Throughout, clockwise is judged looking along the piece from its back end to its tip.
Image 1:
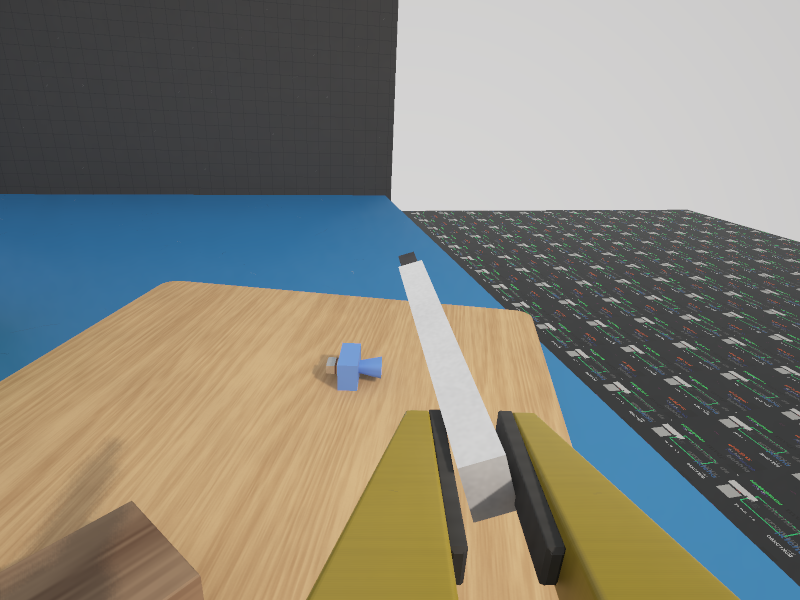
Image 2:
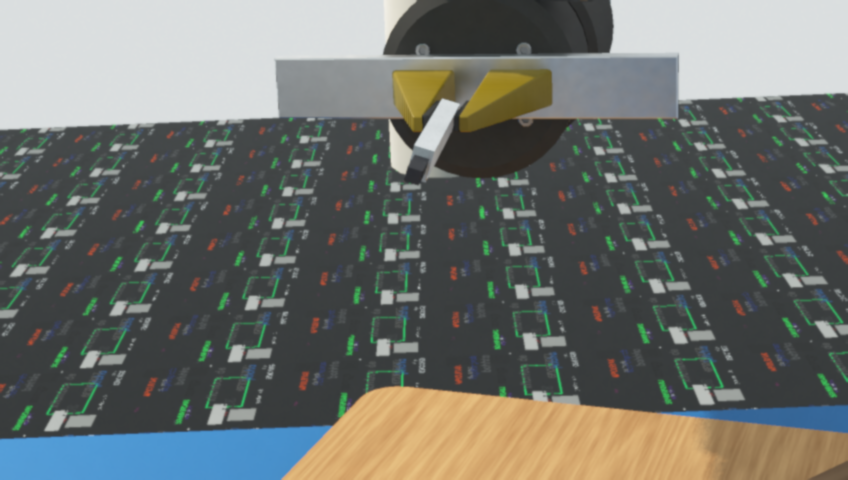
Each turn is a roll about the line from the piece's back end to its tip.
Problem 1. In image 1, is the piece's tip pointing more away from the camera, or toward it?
Away

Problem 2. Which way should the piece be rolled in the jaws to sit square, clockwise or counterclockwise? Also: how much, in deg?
Clockwise, 18.1 degrees
